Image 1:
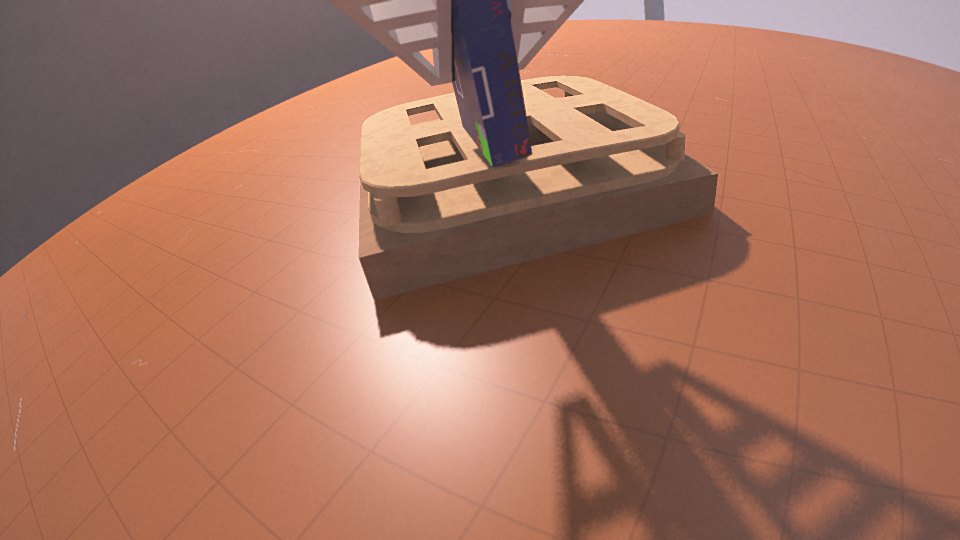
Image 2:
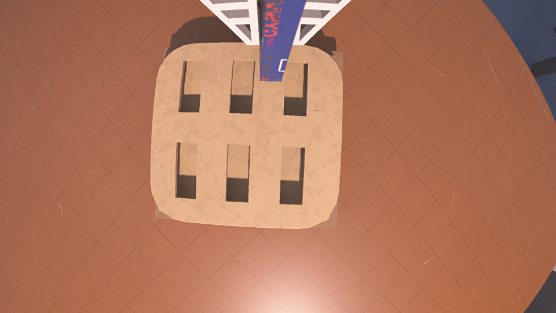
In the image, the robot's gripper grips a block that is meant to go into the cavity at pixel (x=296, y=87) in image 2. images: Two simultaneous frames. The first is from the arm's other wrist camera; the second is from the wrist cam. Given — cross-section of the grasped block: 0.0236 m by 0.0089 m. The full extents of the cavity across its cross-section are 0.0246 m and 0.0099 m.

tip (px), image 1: (495,142)
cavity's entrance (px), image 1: (439,148)
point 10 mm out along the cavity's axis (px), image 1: (432,110)
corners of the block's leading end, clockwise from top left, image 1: (467,130), (494,122), (527,157), (495,167)
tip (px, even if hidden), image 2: (270,57)
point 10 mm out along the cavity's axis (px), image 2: (298,81)
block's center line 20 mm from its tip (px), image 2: (274,32)
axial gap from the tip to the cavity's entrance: 2.8 mm
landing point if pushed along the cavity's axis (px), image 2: (270,59)
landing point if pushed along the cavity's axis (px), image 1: (496,153)
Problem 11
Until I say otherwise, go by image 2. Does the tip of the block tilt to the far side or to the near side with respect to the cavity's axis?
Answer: near side
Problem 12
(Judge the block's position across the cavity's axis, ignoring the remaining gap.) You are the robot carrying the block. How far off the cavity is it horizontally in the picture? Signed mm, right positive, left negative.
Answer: -12.7 mm
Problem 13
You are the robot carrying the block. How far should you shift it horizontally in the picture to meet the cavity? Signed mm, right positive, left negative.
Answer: +12.7 mm
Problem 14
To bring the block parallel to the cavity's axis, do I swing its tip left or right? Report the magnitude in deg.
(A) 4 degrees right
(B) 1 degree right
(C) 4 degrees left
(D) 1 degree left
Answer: A
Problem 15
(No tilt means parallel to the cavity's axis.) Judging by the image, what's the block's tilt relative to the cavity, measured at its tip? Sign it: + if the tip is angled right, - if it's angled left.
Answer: -4°
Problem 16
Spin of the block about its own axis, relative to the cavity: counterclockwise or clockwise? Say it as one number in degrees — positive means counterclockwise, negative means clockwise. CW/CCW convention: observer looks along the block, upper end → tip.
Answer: 3
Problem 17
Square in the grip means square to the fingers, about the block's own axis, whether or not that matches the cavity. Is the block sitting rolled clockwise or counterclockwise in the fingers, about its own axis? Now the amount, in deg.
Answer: 0 degrees
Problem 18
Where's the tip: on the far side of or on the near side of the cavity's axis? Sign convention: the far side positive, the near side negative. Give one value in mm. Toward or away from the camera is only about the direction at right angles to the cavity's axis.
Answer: 11.5
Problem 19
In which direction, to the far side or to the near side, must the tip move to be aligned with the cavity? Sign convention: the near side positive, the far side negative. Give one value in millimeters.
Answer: 11.5
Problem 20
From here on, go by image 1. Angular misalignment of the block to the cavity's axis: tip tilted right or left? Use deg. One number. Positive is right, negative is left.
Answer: 3
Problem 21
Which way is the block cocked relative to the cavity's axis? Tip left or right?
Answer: right
